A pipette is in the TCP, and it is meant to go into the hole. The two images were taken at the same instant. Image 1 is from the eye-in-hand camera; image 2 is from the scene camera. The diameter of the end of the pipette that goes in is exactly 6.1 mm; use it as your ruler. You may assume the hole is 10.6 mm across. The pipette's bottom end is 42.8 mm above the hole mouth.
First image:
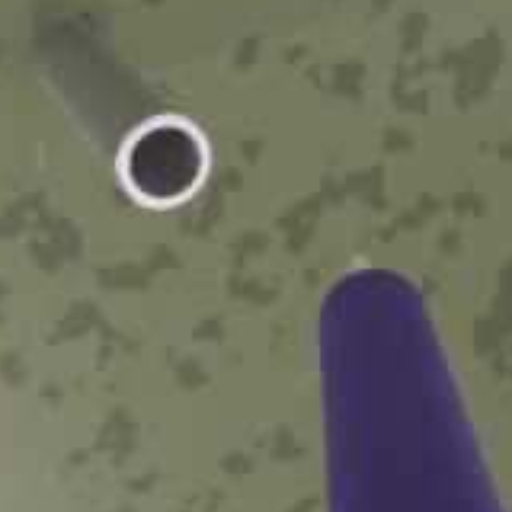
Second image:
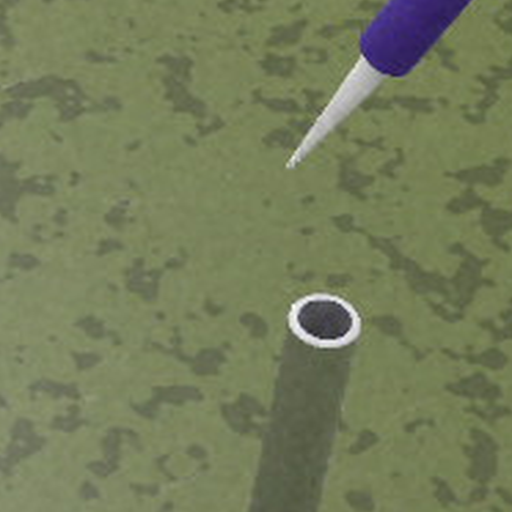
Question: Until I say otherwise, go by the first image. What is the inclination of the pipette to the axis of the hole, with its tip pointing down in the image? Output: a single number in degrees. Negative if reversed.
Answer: +8.9

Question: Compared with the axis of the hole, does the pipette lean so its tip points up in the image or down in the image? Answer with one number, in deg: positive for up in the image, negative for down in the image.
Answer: -8.9

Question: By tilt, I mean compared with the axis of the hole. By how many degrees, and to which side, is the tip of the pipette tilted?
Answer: 19.1° to the right

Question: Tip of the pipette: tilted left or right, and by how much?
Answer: Right by 19.1°
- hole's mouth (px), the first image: [165, 162]
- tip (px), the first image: [358, 259]
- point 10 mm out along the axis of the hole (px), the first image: [183, 182]
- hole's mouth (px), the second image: [324, 319]
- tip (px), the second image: [289, 166]
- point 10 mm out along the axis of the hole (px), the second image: [332, 284]
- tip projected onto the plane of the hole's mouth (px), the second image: [259, 323]
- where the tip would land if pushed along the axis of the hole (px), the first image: [251, 160]

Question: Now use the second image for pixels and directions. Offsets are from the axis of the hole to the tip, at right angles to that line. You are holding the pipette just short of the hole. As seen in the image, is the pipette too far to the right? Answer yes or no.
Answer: No

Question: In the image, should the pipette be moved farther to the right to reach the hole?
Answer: Yes

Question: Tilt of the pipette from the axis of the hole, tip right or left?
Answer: left

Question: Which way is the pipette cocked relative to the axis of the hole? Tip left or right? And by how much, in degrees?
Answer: left, 21.2°
